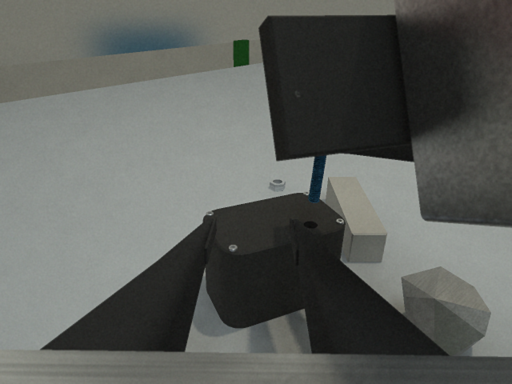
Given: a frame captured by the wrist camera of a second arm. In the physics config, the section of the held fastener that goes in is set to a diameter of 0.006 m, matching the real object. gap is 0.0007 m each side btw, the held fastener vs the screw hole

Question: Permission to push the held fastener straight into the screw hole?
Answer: No. Tilt the held fastener's back end 3 degrees left, pivoting on its leading end. Shift the held fastener 1.6 mm away from the camera. Then guide it straight in.
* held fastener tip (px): (313, 200)
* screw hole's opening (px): (310, 224)
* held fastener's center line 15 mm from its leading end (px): (317, 174)
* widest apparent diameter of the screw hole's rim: 14 px
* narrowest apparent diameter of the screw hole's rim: 7 px
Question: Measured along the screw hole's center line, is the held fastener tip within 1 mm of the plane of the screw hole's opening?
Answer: no
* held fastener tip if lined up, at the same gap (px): (313, 198)
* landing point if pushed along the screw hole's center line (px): (311, 226)
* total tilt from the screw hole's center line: 3 degrees
